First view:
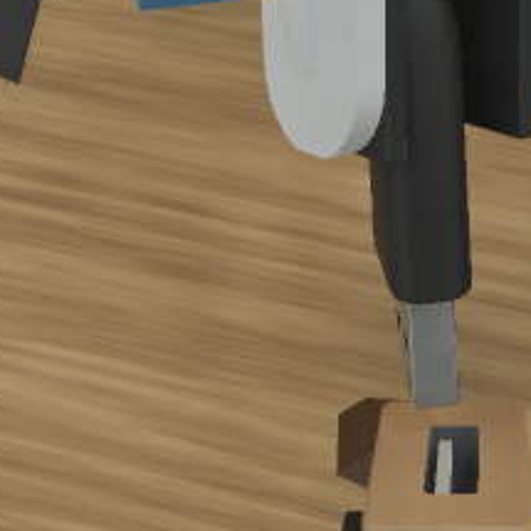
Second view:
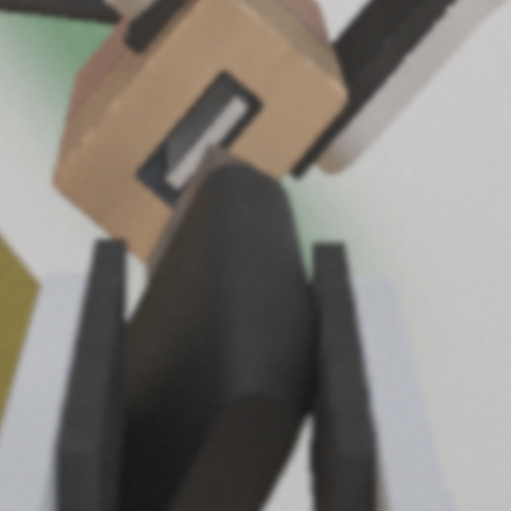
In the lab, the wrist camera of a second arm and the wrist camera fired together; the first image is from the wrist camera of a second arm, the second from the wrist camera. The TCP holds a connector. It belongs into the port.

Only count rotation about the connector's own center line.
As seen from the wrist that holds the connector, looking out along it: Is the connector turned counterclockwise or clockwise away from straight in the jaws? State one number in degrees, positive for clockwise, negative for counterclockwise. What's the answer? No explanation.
27
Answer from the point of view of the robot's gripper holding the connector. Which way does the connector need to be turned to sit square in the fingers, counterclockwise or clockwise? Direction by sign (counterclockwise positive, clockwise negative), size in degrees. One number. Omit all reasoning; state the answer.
27
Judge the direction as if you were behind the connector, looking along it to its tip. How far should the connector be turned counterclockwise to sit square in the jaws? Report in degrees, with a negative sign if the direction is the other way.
27
